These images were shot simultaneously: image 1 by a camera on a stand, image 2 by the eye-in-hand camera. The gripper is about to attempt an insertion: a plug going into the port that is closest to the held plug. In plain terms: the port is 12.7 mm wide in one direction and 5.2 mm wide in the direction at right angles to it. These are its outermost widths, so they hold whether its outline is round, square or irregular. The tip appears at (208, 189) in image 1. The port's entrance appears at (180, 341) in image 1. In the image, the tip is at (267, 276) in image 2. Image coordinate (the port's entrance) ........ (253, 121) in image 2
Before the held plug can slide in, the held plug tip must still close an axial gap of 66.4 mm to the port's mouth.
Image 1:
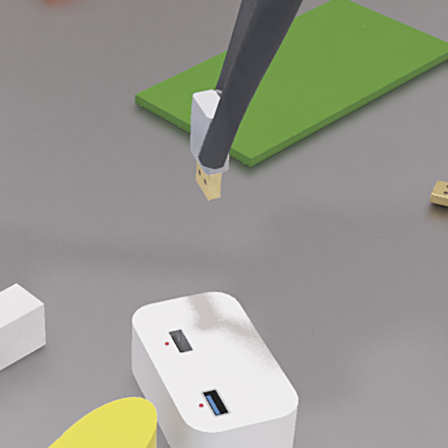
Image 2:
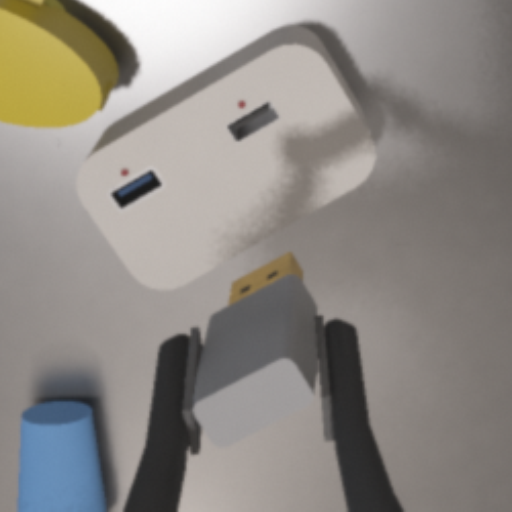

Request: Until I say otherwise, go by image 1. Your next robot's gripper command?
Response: Swing the plug's rear end 2.3° away from the viewer, pivoting on its tip. Move the plug 7 mm to the left and 4 mm toward the viewer. Then guide it straight in.
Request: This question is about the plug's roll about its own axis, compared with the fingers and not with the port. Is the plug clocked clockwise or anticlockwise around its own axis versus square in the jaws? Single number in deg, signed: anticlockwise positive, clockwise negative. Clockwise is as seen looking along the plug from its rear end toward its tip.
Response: 25.2
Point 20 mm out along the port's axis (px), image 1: (182, 299)
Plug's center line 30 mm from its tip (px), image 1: (210, 115)
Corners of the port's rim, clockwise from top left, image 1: (168, 332), (181, 329), (193, 350), (180, 353)
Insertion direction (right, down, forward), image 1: [0.04, 0.77, 0.64]
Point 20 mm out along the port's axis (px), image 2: (250, 149)
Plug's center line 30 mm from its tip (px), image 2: (255, 382)
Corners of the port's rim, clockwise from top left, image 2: (226, 125), (269, 100), (279, 117), (236, 142)
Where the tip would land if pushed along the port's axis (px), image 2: (271, 146)
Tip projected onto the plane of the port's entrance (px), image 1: (200, 335)
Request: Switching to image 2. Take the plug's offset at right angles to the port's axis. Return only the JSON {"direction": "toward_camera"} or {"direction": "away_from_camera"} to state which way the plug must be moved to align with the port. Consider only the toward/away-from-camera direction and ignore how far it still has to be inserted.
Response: {"direction": "toward_camera"}
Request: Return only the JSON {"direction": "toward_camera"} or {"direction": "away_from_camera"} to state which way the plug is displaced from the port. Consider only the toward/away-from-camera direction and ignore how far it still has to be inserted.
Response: {"direction": "away_from_camera"}
